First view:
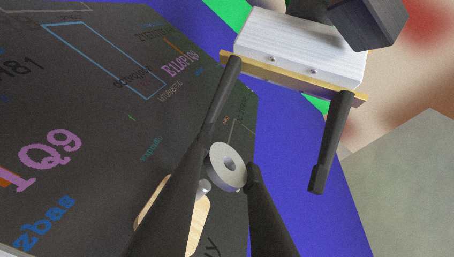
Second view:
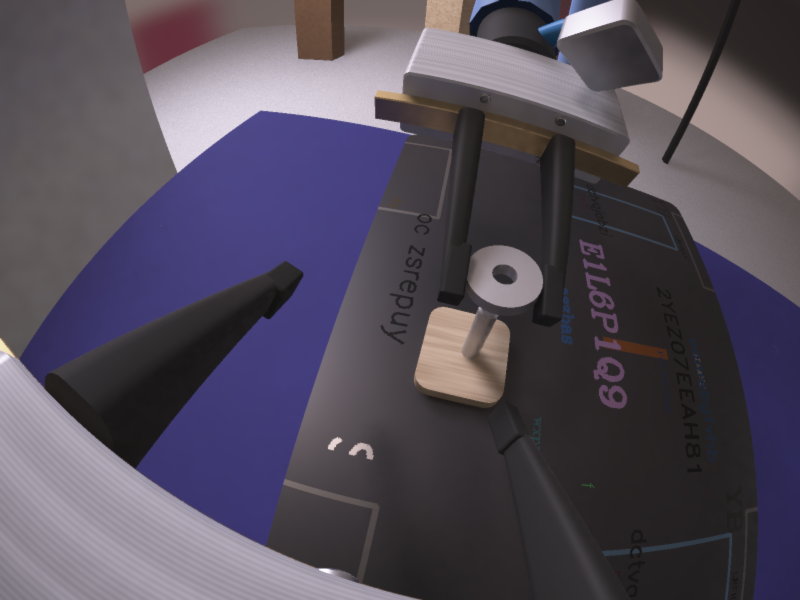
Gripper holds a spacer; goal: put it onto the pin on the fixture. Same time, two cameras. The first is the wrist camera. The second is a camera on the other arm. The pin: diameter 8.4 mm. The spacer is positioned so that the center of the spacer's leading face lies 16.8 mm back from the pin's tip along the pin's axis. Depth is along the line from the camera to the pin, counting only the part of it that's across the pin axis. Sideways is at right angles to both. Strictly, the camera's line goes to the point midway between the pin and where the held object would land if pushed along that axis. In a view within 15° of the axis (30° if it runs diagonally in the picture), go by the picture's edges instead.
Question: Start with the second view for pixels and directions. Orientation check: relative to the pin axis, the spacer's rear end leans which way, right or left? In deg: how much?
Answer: left, 5°
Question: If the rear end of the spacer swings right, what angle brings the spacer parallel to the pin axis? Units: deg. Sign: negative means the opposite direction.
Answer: +5
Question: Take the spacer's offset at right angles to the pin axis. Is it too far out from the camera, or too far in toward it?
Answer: Too far in toward the camera, 1 mm.
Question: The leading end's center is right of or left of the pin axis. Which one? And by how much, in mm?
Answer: 0 mm
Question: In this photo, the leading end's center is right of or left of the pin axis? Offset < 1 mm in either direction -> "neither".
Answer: neither
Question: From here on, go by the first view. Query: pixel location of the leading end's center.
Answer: (222, 168)
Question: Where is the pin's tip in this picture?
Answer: (205, 184)
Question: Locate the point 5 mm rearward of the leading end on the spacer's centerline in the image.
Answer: (229, 163)
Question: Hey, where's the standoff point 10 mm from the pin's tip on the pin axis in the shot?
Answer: (215, 175)
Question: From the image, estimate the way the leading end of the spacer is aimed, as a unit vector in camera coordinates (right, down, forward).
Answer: [-0.67, 0.58, 0.47]
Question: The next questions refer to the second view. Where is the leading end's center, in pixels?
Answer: (502, 283)
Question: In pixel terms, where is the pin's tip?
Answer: (489, 308)
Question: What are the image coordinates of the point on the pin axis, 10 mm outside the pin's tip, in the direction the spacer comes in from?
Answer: (496, 293)
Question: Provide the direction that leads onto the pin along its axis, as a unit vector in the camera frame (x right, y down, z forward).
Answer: [-0.06, 0.57, 0.82]
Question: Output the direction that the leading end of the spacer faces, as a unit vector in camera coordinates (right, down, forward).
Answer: [0.04, 0.56, 0.83]
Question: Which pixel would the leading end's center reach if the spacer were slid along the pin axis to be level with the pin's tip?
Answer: (490, 310)
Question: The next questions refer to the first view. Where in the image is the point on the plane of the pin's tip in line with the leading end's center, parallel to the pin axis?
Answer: (206, 183)
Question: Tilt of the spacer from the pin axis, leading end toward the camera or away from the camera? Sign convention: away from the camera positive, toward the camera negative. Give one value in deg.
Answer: -3
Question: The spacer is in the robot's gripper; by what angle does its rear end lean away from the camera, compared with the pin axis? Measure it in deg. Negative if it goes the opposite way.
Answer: +3
